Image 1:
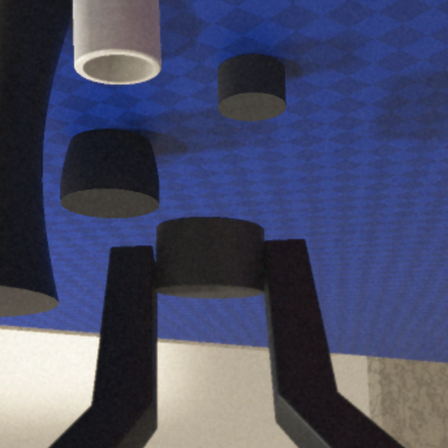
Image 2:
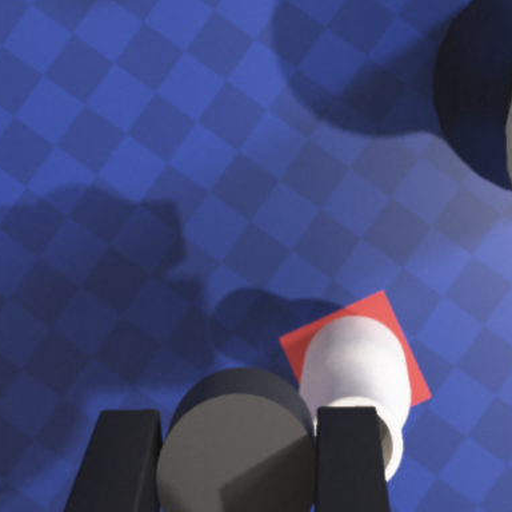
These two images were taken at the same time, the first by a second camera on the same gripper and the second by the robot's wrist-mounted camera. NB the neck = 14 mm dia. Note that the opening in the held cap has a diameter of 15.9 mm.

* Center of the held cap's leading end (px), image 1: [210, 227]
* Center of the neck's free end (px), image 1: [118, 69]
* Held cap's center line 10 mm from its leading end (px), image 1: [209, 285]
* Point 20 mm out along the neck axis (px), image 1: [122, 188]
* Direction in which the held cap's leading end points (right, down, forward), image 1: [0.01, -0.99, 0.13]
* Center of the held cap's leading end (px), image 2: [241, 442]
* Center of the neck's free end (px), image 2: [354, 445]
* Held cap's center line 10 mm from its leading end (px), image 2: [238, 472]
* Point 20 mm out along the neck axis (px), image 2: [354, 501]
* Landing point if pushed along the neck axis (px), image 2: [259, 381]
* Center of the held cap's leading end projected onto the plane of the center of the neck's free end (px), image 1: [204, 87]

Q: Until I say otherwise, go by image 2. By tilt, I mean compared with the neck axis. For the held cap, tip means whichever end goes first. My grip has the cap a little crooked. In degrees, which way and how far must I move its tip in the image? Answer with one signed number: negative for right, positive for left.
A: -4°

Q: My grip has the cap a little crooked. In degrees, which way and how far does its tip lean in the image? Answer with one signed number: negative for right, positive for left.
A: 4°

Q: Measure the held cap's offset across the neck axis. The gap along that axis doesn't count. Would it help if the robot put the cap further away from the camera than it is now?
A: Yes
